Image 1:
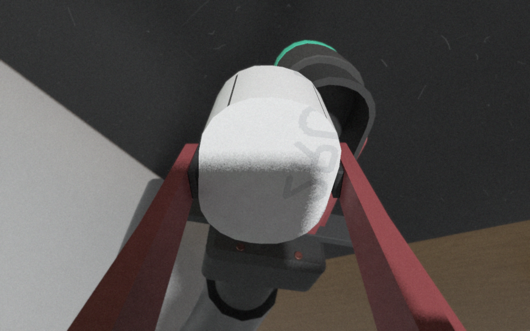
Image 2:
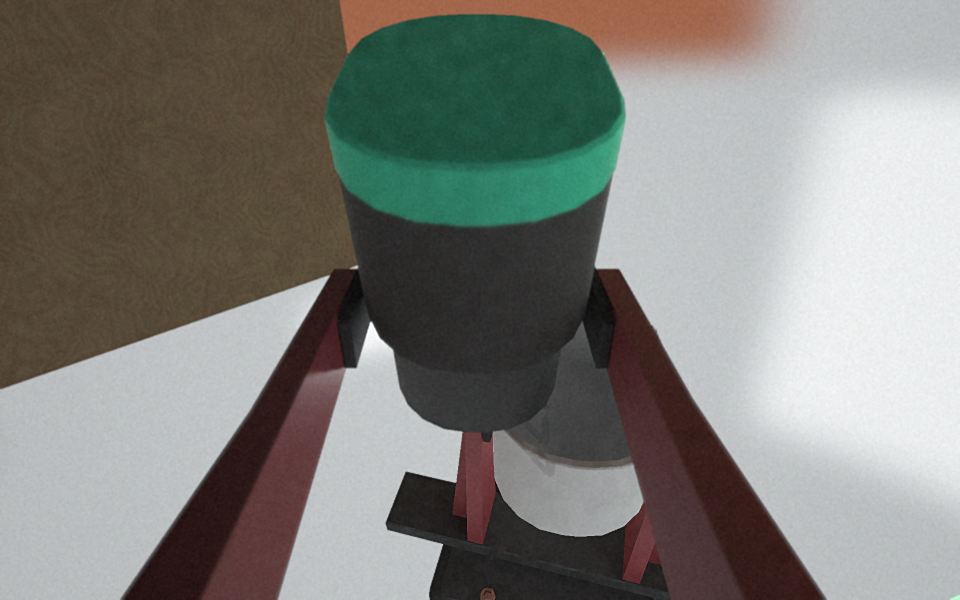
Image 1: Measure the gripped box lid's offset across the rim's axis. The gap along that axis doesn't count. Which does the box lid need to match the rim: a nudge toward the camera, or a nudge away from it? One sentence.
It needs a nudge away from the camera.
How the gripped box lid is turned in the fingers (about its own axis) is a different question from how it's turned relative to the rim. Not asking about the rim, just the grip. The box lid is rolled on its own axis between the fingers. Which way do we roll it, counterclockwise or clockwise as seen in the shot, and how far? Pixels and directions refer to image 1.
Counterclockwise, 8°
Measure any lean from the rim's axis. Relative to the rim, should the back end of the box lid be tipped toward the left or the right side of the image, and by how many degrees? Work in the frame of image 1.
Toward the right side, 2 degrees
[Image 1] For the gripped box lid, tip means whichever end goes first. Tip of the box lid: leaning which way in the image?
Right
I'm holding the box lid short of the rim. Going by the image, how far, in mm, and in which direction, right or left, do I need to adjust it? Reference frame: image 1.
20.8 mm, right
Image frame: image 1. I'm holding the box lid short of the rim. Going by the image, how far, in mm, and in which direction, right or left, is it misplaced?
20.8 mm, left
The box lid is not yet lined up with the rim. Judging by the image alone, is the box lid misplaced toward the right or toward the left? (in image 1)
Toward the left
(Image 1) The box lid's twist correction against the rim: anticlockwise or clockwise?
The twist correction is clockwise.
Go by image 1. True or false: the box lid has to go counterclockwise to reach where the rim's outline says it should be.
False.
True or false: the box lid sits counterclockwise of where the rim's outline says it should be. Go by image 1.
True.
